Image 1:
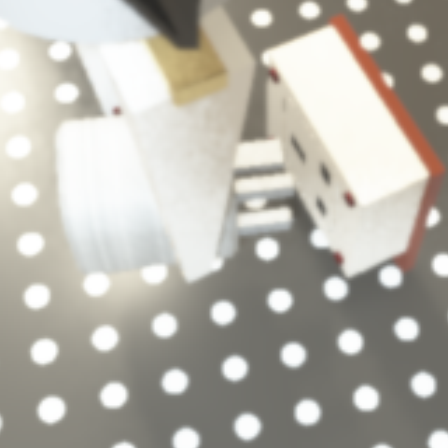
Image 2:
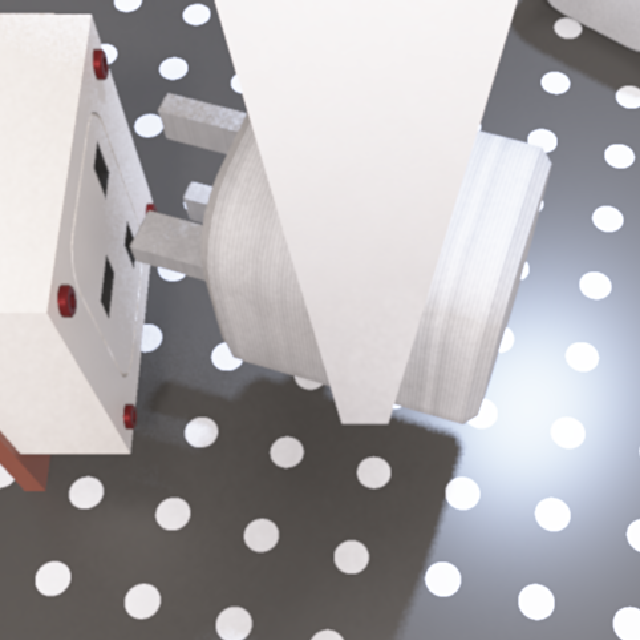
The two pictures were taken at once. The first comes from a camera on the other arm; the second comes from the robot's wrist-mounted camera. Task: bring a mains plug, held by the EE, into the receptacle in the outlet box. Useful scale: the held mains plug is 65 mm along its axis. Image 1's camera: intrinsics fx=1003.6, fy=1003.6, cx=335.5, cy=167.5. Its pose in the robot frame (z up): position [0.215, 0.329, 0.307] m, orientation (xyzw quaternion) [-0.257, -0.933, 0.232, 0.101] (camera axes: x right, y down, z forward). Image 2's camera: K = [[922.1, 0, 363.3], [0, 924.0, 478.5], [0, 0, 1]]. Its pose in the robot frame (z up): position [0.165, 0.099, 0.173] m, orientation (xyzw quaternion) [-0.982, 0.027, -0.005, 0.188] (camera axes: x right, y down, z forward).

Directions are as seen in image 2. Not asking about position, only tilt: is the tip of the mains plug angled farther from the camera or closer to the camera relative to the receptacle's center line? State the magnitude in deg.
11.4° farther

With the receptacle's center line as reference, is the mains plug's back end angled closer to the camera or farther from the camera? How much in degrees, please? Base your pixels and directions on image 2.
11.4° closer

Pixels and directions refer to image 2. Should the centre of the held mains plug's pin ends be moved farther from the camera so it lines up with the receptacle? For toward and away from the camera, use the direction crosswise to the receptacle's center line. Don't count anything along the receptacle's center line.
yes

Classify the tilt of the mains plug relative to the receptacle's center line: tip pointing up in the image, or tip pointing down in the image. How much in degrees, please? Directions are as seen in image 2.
14.1° up

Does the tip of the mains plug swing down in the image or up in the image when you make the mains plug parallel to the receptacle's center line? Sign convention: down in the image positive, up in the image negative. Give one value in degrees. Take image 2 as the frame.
+14.1

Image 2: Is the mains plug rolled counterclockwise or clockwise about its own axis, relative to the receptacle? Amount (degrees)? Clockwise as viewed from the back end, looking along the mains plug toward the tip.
0.1° counterclockwise

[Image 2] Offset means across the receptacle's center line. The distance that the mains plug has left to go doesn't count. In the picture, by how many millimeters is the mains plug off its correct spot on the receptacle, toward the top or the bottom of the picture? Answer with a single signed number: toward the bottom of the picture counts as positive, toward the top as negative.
-8.8 mm

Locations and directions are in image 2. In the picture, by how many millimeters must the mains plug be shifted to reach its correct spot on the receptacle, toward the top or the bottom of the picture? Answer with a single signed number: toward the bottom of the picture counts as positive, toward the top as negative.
+8.8 mm
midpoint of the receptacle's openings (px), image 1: [309, 167]
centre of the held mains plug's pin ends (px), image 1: [287, 174]
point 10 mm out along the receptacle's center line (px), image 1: [280, 179]
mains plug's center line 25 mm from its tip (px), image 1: [204, 184]
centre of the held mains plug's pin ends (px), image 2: [156, 201]
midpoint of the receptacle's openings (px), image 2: [111, 252]
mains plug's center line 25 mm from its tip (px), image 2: [289, 237]
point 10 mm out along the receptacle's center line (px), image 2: [165, 252]
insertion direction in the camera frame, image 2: [-1.00, 0.00, 0.00]
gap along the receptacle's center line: 10.0 mm
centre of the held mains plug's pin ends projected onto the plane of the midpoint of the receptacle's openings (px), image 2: [100, 201]
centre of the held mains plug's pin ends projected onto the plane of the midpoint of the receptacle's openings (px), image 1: [316, 161]

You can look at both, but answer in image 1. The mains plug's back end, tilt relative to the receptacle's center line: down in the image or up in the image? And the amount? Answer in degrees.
16.4° up

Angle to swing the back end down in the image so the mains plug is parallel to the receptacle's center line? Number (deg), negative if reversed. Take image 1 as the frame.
+16.4
